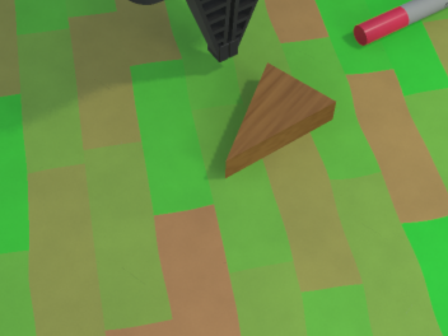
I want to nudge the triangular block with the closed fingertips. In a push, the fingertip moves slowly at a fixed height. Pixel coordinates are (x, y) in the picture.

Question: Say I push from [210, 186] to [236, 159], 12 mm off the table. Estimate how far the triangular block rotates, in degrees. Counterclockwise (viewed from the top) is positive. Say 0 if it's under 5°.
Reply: 0
